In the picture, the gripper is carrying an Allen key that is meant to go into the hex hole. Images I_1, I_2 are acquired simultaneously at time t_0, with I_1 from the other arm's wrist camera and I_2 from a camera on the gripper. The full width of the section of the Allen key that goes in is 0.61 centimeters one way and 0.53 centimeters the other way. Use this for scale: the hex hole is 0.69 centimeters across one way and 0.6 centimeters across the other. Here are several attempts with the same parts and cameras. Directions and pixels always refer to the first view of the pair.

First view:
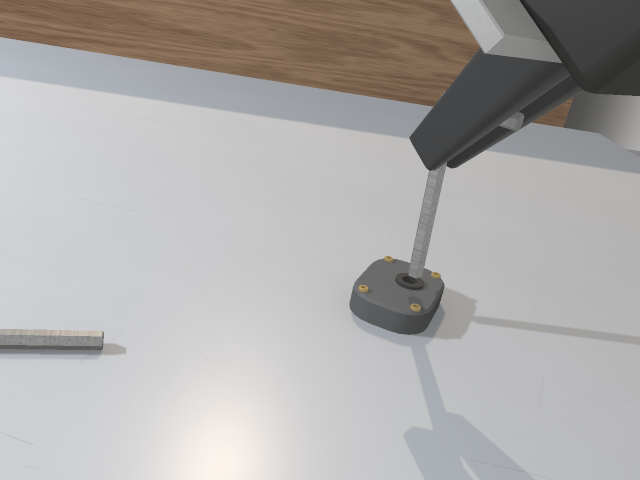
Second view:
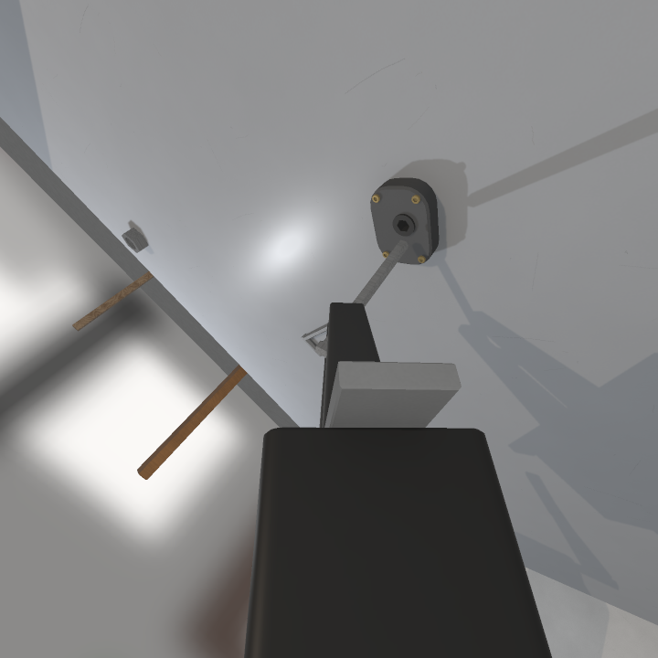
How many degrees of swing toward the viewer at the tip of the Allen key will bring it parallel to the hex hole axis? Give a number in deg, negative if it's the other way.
6
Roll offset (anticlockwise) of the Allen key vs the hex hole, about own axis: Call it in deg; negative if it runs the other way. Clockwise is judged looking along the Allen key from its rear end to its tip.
-13
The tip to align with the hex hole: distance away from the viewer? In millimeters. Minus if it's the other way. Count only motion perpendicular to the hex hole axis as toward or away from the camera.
7
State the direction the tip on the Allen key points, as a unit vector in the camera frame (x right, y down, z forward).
[-0.10, 0.86, 0.49]
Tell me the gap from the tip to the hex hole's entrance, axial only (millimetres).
6 mm

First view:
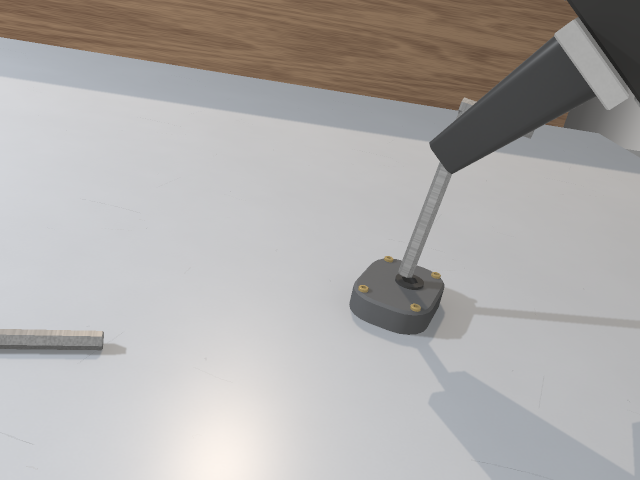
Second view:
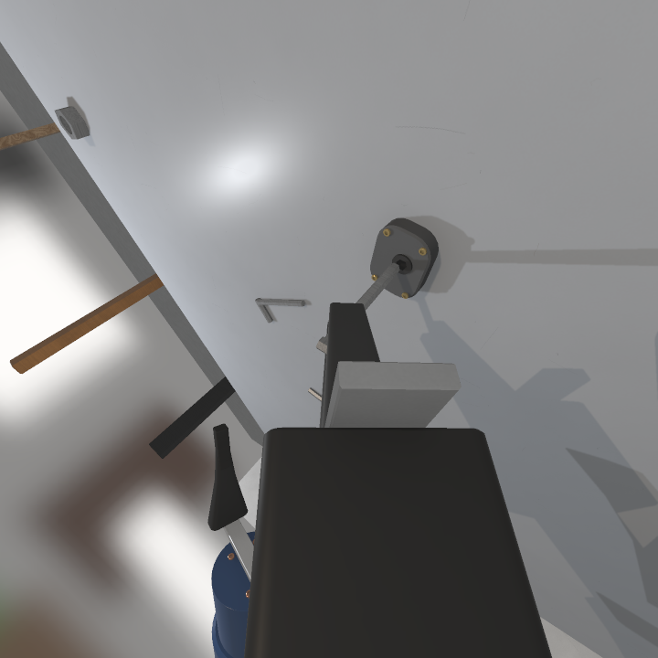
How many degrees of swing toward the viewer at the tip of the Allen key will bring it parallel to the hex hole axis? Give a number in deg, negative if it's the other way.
-6
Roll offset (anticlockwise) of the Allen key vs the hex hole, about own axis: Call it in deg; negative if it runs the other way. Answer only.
0
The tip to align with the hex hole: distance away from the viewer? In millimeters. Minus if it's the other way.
1
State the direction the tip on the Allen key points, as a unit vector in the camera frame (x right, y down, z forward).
[-0.29, 0.90, 0.33]
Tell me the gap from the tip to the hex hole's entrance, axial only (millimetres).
2 mm

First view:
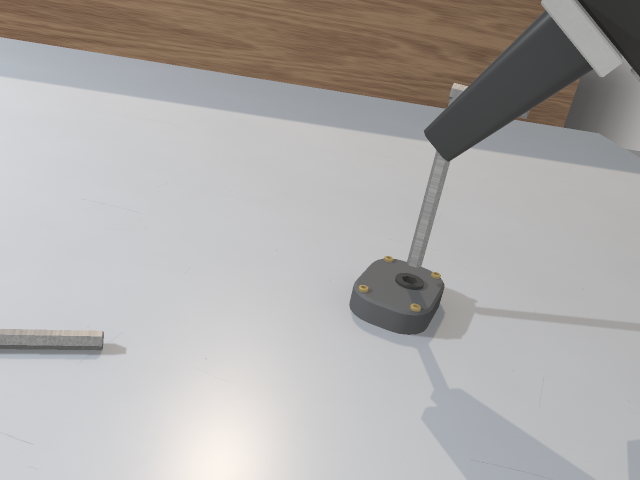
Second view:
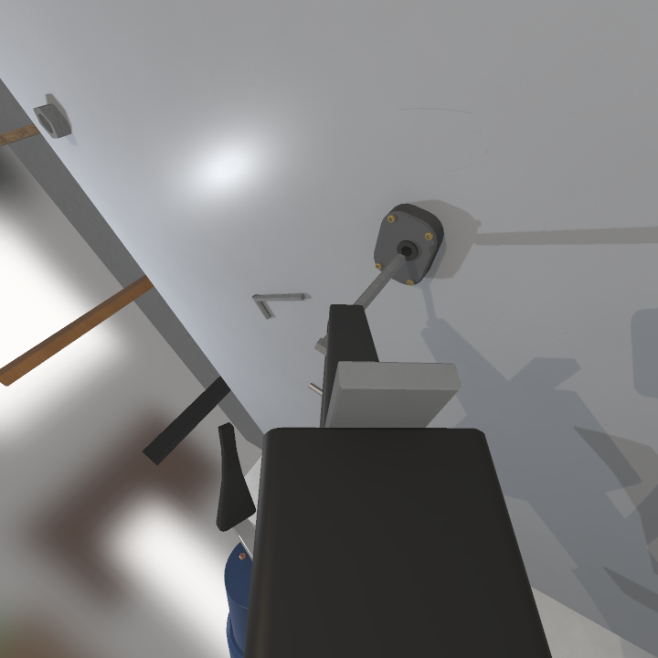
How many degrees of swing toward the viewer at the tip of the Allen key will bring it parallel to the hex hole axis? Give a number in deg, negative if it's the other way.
0
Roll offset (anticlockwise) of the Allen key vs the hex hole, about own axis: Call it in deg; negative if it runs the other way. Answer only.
0
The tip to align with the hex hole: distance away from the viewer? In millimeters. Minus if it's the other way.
0
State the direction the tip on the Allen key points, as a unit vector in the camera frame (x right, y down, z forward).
[-0.17, 0.90, 0.41]
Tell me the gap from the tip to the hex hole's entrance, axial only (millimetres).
7 mm
